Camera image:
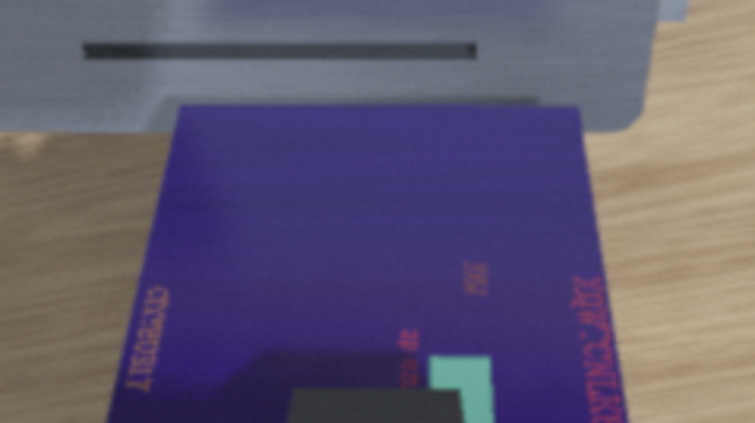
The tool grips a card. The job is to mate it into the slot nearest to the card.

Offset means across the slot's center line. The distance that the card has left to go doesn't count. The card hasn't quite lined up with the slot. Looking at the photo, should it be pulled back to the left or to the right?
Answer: It should be pulled back to the left.

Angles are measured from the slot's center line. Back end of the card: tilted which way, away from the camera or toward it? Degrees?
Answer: Away from the camera, 2°
